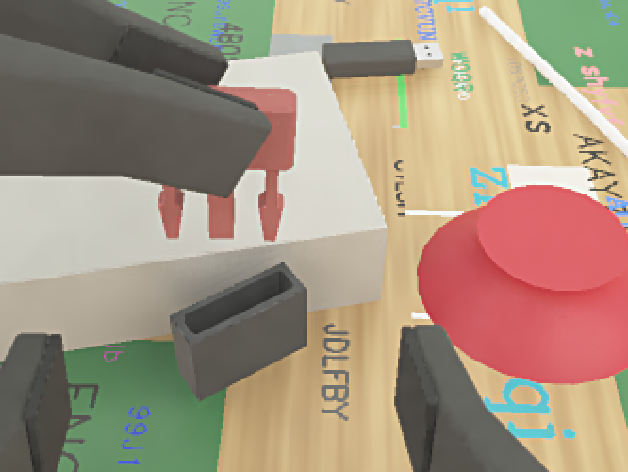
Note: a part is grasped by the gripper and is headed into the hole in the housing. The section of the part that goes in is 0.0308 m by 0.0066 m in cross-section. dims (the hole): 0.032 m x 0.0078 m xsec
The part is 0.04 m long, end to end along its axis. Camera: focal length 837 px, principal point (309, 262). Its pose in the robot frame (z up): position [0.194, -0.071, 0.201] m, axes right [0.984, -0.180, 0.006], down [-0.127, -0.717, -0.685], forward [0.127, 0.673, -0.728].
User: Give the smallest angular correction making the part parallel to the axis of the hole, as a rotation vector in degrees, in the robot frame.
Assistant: [3, -4, 0]
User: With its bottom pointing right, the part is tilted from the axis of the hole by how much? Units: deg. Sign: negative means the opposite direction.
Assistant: -3
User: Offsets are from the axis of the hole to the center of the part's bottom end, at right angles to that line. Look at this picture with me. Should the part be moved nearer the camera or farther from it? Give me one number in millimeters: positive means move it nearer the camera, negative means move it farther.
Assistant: +3.4 mm
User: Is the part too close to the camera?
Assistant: No.
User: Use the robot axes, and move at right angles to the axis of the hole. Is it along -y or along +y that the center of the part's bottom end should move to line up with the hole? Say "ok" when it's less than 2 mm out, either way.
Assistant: -y
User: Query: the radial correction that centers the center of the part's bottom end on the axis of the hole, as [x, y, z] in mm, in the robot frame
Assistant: [2.6, -3.5, 0.0]
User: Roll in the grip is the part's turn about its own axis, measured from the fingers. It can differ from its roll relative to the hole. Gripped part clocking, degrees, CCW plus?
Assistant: -23°
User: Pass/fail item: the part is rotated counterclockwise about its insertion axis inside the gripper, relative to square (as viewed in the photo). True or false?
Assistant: False
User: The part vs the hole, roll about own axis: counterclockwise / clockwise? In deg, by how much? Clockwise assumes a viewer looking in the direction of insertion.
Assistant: 32 degrees clockwise
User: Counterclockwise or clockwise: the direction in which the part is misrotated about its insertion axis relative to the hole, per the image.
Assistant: clockwise
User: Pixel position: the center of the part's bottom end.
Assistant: (221, 231)
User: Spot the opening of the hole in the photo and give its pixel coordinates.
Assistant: (238, 301)
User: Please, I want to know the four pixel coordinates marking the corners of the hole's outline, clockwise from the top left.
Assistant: (180, 316), (280, 269), (295, 286), (193, 335)
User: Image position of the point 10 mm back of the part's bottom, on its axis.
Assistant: (221, 201)
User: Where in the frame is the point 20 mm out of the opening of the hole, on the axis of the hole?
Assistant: (234, 250)
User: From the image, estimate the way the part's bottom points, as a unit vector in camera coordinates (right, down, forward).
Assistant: [-0.06, 0.73, 0.68]
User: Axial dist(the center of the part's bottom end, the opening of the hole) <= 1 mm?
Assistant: no
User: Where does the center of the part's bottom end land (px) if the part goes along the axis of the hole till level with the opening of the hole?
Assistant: (227, 293)
